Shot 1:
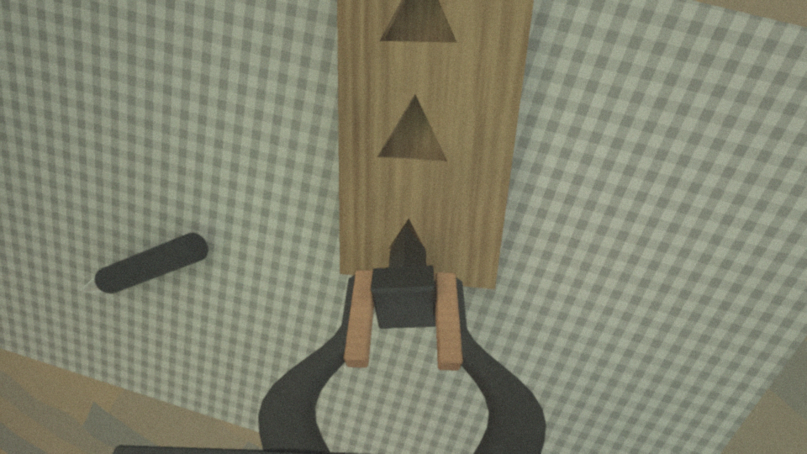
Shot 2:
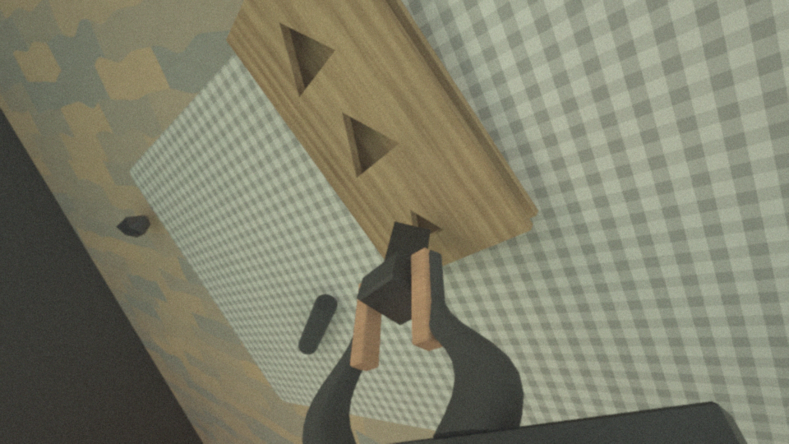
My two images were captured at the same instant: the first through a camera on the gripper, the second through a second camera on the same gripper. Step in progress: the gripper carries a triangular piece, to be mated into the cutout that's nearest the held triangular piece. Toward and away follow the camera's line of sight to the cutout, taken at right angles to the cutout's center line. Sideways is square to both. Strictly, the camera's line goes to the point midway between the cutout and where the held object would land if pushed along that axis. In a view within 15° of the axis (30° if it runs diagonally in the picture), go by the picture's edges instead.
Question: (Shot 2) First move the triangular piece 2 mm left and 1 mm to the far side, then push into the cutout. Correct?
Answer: Not yet. That move goes the wrong way. Tilt the triangular piece's back end 22° left, pivoting on its tip. Turn it 6° clockwise, as seen from its back end. Shift the triangular piece 2 mm right and 1 mm to the far side. Then slide it straight in.
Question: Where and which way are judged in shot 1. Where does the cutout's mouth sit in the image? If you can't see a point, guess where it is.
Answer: (407, 239)
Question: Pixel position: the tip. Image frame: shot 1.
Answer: (406, 241)
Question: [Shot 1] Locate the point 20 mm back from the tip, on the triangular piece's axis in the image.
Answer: (405, 279)
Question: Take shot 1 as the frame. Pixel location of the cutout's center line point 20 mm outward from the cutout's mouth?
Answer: (400, 257)
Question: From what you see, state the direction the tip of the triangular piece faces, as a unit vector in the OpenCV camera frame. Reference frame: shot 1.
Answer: [0.02, -0.61, 0.79]
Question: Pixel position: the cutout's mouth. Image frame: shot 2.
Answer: (422, 228)
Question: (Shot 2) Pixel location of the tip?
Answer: (410, 233)
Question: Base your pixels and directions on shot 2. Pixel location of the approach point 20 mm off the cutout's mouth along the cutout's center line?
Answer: (400, 252)
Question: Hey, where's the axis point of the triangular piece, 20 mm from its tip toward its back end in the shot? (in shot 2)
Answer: (402, 271)
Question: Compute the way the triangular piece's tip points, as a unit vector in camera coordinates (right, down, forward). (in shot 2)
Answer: [0.17, -0.65, 0.74]
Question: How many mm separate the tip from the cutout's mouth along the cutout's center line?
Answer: 9 mm
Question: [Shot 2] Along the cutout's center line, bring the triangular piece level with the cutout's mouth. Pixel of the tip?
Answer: (420, 222)
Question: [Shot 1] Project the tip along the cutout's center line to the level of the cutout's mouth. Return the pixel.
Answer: (409, 234)
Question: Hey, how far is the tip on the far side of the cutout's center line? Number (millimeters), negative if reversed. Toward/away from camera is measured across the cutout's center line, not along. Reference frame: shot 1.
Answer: -3
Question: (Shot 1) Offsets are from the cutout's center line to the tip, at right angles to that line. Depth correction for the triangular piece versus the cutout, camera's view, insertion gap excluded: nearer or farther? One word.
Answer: farther
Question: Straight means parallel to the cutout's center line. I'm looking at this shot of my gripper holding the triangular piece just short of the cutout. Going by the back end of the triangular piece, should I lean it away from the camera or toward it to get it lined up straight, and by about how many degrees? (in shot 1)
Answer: Toward the camera, 18°
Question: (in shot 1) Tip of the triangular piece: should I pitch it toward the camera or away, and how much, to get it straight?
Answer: Away, 18°
